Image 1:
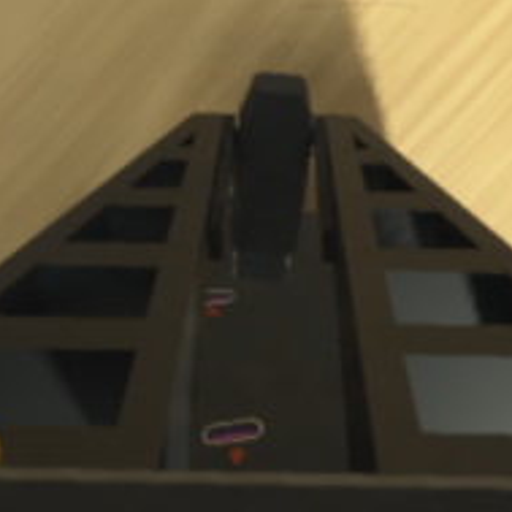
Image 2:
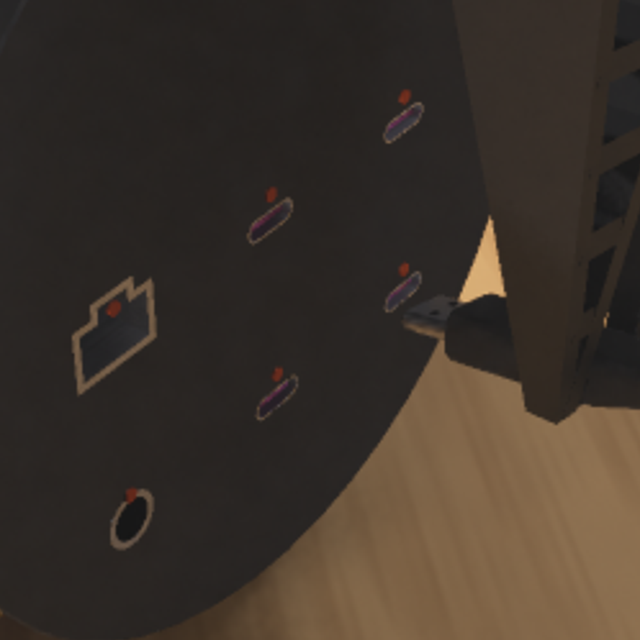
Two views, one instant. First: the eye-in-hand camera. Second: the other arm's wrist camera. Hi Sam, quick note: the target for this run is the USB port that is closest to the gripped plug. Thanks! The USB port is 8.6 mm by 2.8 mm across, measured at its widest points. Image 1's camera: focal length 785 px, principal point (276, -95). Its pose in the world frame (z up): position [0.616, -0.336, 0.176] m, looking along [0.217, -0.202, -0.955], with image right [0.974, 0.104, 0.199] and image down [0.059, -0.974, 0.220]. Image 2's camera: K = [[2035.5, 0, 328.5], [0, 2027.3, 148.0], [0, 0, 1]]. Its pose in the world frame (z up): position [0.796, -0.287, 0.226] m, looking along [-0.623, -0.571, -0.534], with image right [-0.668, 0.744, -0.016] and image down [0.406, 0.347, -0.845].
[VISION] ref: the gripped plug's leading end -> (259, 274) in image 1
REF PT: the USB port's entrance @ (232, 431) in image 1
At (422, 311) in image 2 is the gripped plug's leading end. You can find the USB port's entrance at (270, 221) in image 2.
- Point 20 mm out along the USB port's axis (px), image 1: (233, 319)
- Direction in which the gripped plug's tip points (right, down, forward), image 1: [-0.09, 0.93, 0.35]
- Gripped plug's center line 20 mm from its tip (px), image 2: (559, 353)
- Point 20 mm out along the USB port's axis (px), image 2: (396, 273)
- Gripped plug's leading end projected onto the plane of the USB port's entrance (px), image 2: (251, 238)
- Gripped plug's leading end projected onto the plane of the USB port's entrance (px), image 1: (257, 424)

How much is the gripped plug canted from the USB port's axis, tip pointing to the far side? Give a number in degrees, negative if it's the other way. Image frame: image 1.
8.0

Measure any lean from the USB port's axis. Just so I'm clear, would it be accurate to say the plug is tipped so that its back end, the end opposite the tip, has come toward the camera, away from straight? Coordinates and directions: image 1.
Yes

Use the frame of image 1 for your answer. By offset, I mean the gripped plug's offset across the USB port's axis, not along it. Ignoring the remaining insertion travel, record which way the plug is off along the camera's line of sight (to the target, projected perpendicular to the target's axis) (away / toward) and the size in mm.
Away, 1.2 mm

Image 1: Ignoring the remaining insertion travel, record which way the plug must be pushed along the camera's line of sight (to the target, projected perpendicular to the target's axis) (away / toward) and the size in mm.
Toward, 1.2 mm

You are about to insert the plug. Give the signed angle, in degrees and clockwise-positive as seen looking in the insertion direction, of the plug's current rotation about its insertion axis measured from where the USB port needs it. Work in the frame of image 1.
+11.9°

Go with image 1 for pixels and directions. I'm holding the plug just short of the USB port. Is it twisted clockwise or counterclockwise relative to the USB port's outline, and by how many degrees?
Clockwise, 11.9 degrees.

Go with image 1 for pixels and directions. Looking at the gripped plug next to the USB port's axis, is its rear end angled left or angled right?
Right

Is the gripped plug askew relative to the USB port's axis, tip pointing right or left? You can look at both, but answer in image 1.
Left

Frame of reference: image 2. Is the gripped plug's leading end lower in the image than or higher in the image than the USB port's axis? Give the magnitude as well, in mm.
3.1 mm lower

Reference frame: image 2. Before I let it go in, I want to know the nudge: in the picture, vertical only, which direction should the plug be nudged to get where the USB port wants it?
Up

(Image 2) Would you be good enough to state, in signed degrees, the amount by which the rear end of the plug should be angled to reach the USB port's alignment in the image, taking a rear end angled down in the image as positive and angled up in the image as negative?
+4.8°
